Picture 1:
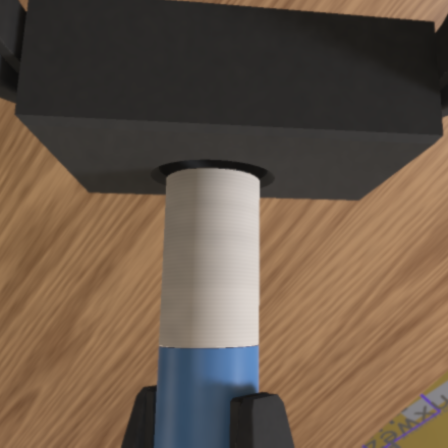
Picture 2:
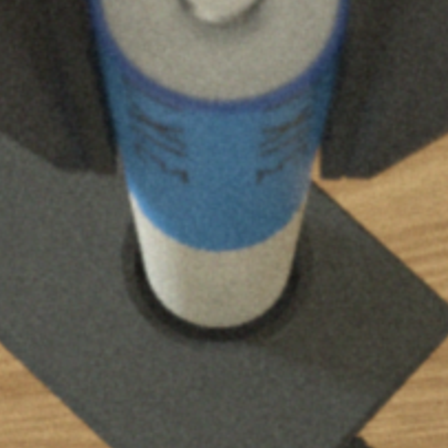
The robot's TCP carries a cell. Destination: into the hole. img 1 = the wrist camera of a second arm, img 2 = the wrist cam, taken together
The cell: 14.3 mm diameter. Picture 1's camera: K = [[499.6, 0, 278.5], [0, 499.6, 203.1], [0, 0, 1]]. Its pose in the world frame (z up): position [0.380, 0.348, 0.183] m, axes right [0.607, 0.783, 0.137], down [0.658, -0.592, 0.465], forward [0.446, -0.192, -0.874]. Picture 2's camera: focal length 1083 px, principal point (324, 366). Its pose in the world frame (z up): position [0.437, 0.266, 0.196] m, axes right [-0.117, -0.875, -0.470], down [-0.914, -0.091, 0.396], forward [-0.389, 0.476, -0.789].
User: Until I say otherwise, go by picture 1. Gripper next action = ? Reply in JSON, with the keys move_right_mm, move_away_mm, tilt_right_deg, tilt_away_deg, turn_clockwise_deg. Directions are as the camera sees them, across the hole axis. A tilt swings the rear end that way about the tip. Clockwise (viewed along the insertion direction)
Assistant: {"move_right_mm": 0.0, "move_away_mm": 0.0, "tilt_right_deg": 0, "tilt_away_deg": 0, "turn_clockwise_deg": 0}
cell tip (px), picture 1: (213, 179)
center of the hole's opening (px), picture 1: (213, 178)
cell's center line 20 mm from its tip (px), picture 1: (210, 310)
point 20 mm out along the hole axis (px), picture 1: (210, 309)
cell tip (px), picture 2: (218, 258)
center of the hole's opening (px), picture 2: (218, 258)
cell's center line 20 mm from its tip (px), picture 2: (218, 186)
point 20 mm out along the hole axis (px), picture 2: (218, 187)
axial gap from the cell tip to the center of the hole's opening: 0.2 mm
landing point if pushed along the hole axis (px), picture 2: (218, 258)
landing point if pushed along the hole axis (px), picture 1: (213, 178)
